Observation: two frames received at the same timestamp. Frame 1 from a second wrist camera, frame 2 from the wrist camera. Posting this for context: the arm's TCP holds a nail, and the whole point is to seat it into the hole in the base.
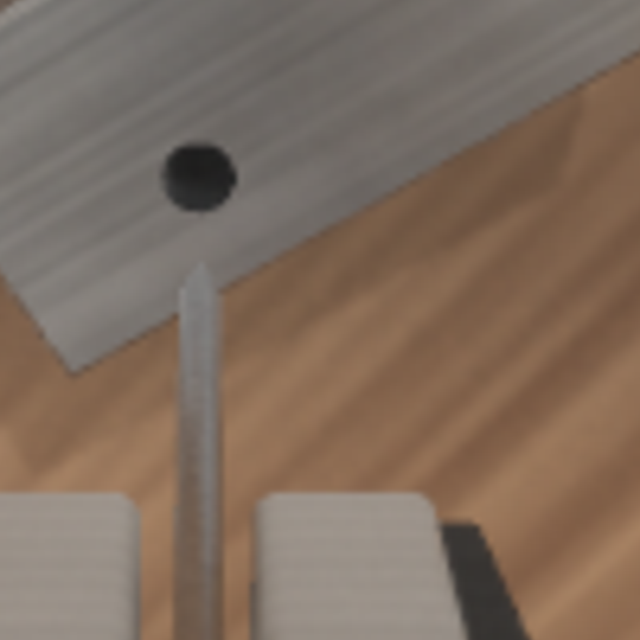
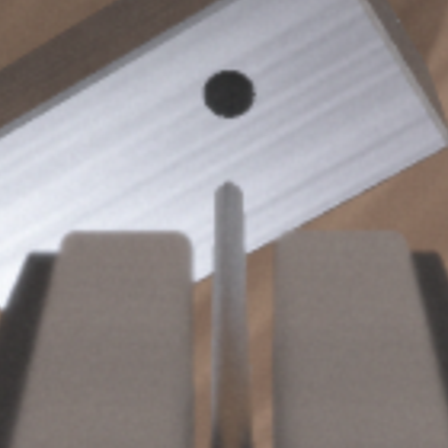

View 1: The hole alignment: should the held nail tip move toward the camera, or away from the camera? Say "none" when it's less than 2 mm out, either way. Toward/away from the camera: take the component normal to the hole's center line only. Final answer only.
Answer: none
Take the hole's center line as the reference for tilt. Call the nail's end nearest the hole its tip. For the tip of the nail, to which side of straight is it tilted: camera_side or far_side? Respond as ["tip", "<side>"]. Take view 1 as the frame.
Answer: ["tip", "camera_side"]
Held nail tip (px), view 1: (199, 266)
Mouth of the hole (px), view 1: (198, 177)
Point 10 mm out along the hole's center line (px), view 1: (199, 232)
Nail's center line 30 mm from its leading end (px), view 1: (198, 605)
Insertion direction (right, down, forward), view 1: [0.00, -0.37, 0.93]
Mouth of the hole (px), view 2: (229, 94)
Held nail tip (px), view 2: (228, 181)
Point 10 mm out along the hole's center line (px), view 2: (228, 140)
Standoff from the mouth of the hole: 16.8 mm
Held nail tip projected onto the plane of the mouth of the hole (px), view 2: (228, 99)
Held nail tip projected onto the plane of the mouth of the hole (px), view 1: (198, 170)
